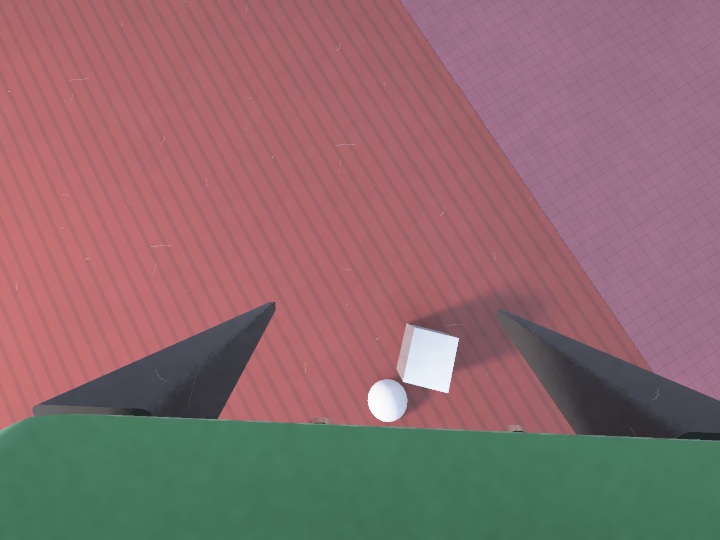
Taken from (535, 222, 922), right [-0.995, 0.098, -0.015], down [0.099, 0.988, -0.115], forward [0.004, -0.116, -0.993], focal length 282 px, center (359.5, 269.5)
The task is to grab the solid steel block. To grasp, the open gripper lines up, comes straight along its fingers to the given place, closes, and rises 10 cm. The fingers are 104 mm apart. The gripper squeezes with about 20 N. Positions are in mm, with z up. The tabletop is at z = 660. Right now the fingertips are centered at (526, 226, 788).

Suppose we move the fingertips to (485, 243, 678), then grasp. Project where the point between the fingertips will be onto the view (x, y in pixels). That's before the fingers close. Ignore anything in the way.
(426, 321)

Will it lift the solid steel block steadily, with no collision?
Yes

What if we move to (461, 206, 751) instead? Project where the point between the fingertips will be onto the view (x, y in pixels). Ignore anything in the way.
(482, 264)

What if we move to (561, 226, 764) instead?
(319, 314)
